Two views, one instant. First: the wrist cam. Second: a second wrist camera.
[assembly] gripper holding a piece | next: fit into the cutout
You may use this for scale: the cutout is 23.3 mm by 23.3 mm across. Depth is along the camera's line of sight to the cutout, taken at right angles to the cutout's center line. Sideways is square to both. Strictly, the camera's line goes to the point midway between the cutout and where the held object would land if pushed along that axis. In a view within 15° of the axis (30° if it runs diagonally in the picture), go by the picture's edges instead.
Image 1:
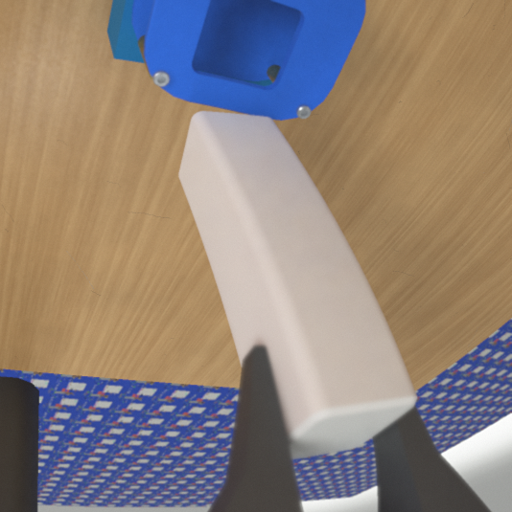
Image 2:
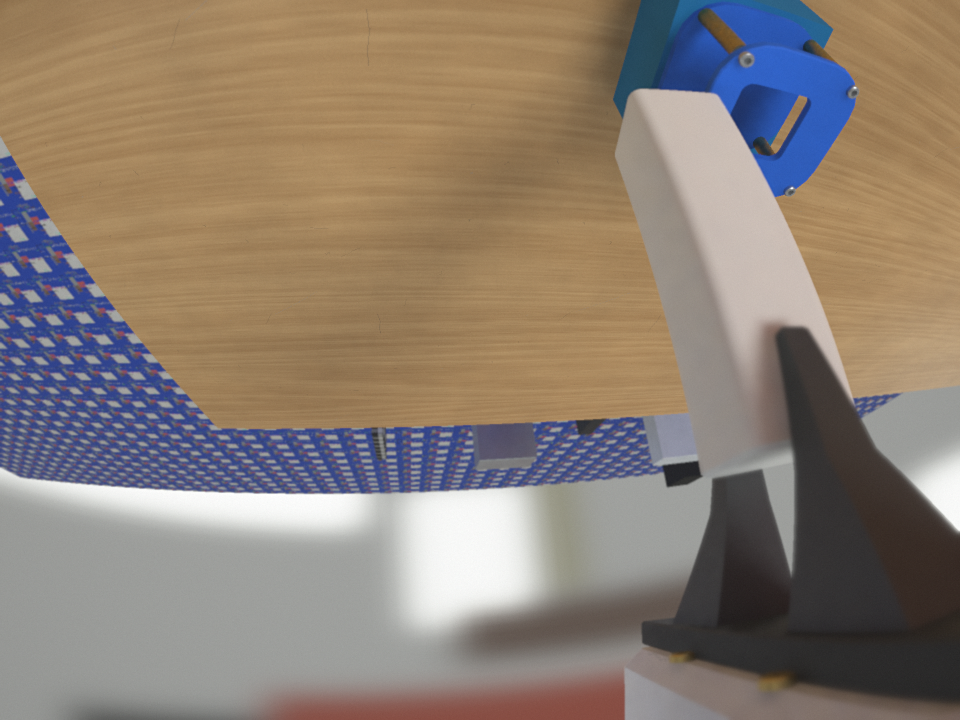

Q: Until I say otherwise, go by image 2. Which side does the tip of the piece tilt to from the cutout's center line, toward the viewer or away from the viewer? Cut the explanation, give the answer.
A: Toward
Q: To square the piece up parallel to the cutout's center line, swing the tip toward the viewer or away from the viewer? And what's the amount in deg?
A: Away, 3 degrees
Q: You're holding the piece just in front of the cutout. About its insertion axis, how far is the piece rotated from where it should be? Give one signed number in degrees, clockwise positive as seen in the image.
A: -6°
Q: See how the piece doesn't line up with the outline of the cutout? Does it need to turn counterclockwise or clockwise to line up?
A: clockwise
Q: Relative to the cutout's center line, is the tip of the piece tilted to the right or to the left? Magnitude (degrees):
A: Right, 3 degrees
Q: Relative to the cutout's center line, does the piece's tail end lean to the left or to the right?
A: Left
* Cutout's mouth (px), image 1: [248, 41]
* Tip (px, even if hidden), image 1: [224, 147]
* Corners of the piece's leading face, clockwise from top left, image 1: [194, 111], [270, 118], [249, 179], [180, 176]
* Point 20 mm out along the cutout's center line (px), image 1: [278, 80]
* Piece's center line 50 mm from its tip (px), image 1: [295, 301]
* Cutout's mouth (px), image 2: [763, 125]
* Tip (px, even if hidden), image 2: [665, 125]
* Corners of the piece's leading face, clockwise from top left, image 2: [632, 89], [716, 94], [692, 156], [616, 156]
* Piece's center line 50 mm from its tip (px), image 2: [739, 308]
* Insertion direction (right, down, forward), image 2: [-0.09, -0.89, 0.46]
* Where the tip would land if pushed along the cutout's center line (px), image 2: [661, 118]
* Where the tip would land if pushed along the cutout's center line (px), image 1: [222, 141]
